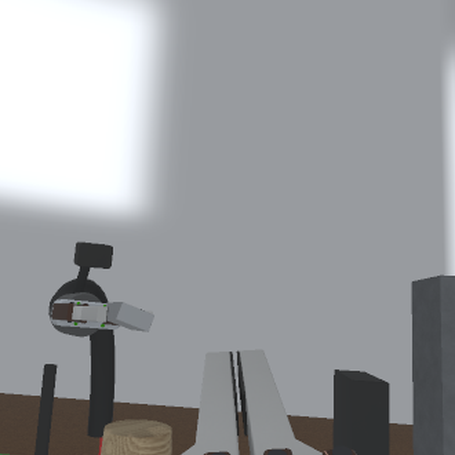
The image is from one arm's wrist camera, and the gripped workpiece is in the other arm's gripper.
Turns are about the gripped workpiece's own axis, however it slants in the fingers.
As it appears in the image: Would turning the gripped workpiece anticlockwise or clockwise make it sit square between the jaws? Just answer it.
anticlockwise
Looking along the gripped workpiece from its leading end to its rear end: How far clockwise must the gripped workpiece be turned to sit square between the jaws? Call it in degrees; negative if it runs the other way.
-16
